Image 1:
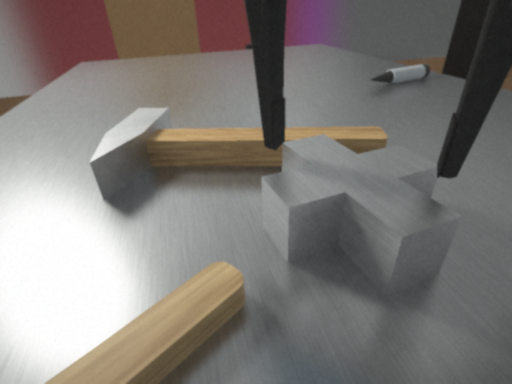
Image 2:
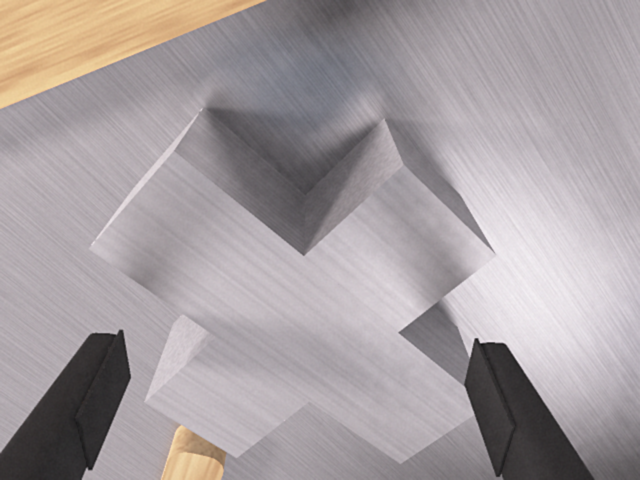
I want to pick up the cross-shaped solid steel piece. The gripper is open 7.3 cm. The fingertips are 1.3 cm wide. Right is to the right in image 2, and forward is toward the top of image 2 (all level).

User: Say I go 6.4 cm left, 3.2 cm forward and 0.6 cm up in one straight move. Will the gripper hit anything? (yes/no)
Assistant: no
